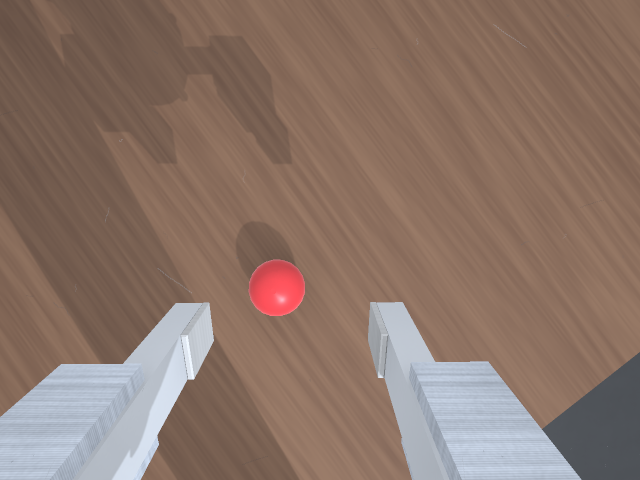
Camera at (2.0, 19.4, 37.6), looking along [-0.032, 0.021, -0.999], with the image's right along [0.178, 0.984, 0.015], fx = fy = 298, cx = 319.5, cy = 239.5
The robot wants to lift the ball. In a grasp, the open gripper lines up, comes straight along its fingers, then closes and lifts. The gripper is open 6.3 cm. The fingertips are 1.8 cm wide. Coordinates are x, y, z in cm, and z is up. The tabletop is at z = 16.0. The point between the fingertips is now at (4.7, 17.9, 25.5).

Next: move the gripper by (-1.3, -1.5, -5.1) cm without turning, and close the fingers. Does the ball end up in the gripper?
No
